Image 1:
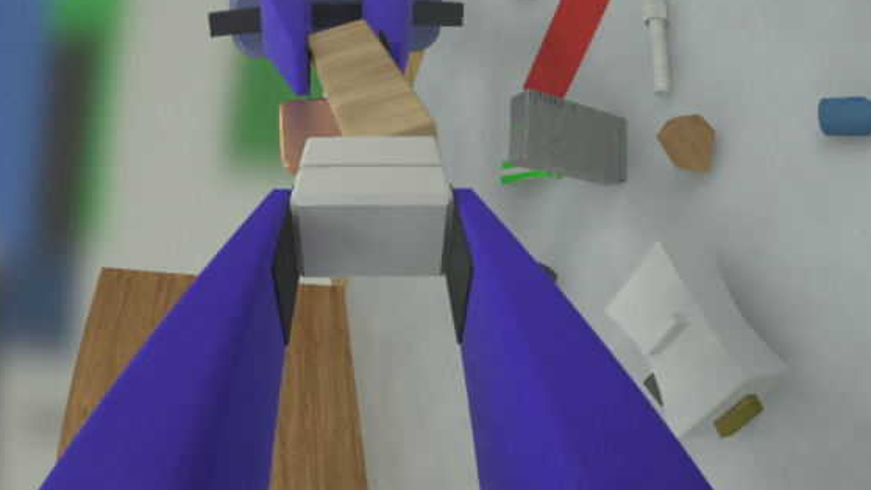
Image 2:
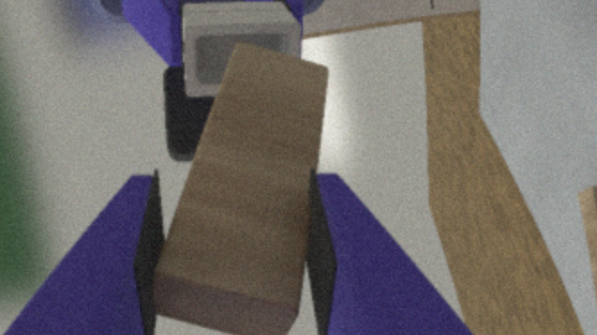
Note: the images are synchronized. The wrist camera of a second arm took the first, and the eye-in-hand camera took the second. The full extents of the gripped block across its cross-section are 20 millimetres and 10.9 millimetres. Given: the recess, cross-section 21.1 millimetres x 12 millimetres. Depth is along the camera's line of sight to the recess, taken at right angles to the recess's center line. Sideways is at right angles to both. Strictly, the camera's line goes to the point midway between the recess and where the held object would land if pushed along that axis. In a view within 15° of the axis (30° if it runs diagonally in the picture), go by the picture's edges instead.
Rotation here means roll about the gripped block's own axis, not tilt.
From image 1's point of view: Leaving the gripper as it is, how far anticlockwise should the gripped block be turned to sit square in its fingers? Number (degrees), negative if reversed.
-11
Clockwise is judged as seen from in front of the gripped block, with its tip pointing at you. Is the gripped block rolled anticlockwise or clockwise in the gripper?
anticlockwise
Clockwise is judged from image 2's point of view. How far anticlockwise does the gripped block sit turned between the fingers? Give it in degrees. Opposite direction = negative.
-11
